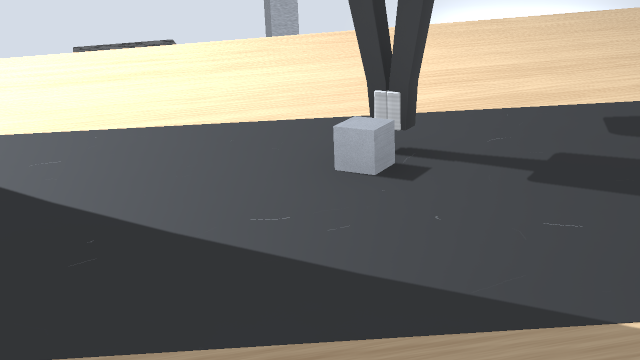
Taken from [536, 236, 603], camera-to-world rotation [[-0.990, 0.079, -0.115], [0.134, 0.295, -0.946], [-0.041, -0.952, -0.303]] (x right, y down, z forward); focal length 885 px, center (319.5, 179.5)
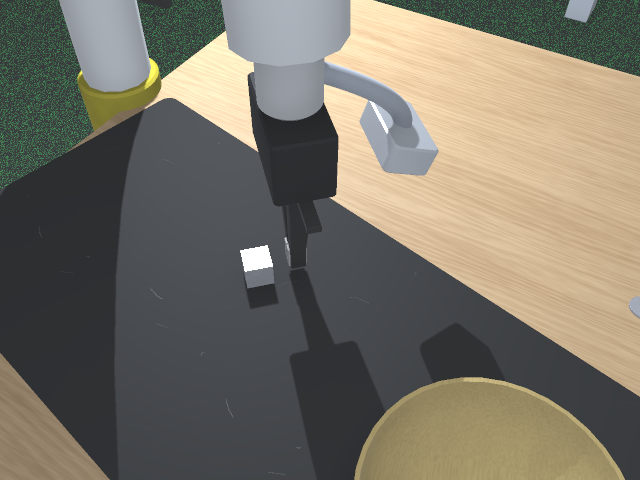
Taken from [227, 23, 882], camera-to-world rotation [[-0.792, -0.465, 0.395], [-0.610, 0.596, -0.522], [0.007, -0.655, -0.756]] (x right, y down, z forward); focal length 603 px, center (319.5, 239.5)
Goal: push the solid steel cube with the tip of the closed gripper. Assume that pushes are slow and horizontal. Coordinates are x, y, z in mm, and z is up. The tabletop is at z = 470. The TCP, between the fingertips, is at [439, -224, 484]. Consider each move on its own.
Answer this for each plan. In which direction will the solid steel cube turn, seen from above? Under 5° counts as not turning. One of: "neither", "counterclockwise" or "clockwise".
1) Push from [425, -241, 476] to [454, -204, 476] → neither
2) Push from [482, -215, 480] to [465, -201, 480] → neither
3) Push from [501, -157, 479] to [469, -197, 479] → clockwise
